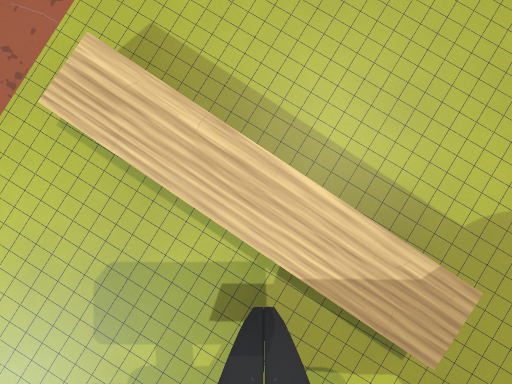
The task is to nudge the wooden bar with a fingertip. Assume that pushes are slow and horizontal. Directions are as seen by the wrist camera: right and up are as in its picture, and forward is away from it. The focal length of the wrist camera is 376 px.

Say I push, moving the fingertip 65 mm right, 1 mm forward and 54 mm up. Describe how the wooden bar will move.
It slides, and turns counterclockwise by about 35° (seen from above).
